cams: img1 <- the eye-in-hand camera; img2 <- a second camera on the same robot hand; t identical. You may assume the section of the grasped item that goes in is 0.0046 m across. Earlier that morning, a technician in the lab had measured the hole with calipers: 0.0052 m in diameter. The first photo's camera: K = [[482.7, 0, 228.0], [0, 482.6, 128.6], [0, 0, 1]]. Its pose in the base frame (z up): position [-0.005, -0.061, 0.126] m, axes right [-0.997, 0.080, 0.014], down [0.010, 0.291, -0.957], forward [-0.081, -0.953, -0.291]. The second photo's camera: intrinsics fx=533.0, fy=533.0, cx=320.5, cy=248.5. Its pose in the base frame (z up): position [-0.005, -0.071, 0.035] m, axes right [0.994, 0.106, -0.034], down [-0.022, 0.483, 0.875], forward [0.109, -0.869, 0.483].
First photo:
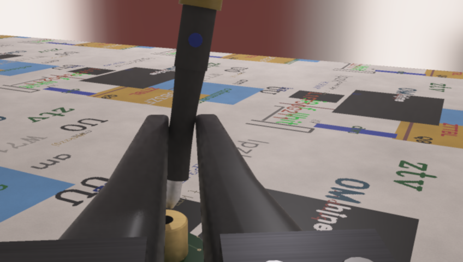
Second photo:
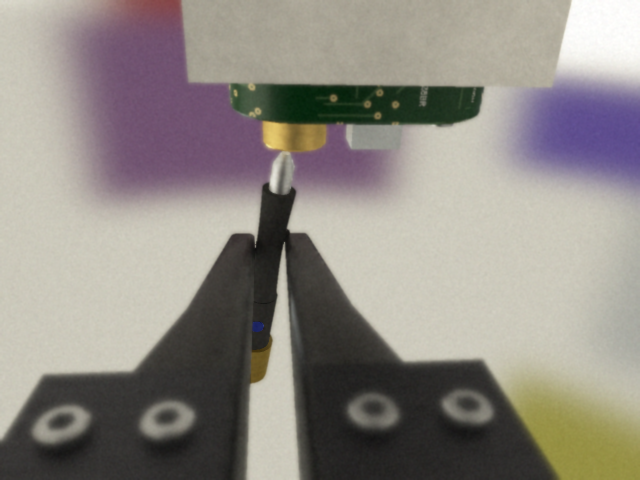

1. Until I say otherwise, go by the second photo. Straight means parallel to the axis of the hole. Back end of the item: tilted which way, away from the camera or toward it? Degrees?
Away from the camera, 3.5°

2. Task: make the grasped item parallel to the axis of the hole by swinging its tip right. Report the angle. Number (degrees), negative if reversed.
-9.3

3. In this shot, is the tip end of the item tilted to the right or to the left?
It's tilted to the right.

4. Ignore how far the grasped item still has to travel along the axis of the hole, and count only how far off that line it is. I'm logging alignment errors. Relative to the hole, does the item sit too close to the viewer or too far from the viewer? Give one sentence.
It sits too far from the viewer.
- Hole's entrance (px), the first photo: (163, 219)
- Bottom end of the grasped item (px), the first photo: (169, 207)
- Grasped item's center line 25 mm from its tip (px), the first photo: (183, 112)
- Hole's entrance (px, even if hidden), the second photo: (294, 142)
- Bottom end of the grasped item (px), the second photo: (285, 152)
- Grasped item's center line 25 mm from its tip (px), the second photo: (267, 254)
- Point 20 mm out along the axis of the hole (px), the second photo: (293, 232)
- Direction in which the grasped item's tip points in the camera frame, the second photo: [0.20, -0.83, -0.52]
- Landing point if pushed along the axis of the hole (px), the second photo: (285, 139)
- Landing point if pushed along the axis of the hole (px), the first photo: (169, 216)

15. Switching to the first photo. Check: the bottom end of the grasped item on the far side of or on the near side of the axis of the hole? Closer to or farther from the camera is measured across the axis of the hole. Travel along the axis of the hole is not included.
Far side

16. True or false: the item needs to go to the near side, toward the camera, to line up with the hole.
True

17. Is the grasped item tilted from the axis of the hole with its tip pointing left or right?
Left

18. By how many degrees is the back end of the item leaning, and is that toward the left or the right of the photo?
9.3°, toward the right.

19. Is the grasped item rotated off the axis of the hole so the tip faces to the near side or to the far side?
Near side
